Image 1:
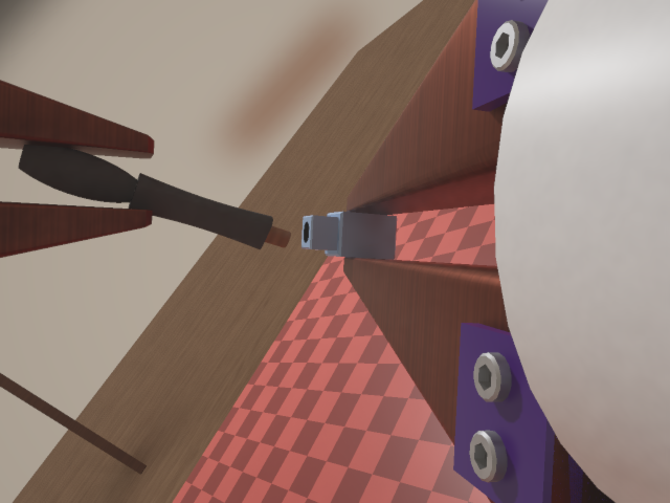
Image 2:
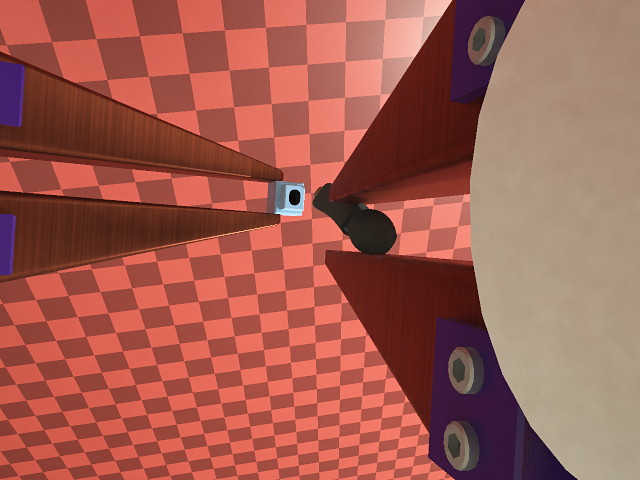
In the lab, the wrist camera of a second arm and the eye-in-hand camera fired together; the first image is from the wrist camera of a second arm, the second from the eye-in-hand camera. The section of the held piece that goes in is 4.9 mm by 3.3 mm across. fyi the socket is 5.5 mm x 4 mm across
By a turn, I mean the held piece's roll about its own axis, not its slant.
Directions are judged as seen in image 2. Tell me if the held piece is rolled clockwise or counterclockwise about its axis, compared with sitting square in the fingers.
clockwise

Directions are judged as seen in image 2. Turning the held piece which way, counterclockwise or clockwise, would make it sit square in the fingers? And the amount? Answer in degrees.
counterclockwise, 30°

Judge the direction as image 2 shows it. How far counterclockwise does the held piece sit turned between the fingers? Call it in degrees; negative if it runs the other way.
-30
